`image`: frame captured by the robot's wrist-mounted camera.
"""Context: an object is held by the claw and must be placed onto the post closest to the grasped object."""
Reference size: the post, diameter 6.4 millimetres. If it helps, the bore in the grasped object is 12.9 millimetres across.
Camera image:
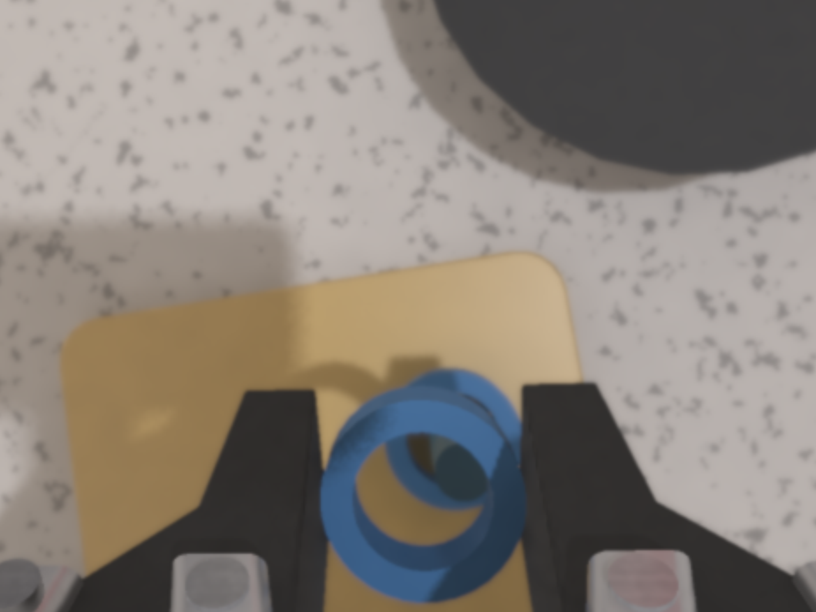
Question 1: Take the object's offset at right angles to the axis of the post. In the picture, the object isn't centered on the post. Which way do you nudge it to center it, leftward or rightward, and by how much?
Rightward, 5 mm

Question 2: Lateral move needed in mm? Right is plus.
5 mm

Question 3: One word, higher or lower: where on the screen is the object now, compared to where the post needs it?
higher

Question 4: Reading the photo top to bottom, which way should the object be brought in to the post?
Toward the bottom

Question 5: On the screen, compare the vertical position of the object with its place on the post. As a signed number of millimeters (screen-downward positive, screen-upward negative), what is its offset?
-1 mm

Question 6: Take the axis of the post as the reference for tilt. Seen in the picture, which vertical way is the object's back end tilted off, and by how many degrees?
Down, 7.5°

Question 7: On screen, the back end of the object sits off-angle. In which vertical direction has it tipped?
Down
